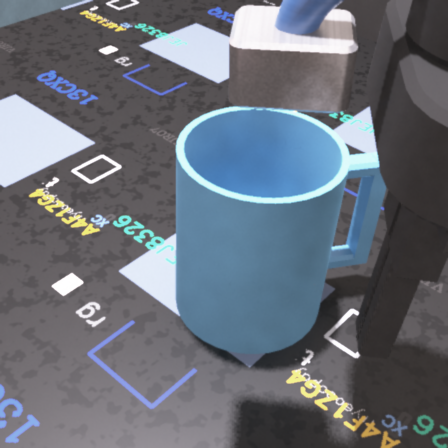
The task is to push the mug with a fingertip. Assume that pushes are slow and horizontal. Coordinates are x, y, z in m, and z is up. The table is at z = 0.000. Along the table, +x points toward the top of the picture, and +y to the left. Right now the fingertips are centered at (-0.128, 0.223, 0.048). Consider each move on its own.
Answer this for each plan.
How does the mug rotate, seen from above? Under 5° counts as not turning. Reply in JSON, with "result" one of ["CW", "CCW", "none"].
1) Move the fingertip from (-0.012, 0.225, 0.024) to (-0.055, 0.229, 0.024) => {"result": "CW"}
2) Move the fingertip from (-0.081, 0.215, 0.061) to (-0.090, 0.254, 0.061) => {"result": "CW"}
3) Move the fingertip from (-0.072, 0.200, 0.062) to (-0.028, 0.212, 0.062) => {"result": "CCW"}
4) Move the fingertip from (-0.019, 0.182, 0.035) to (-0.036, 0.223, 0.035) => {"result": "none"}
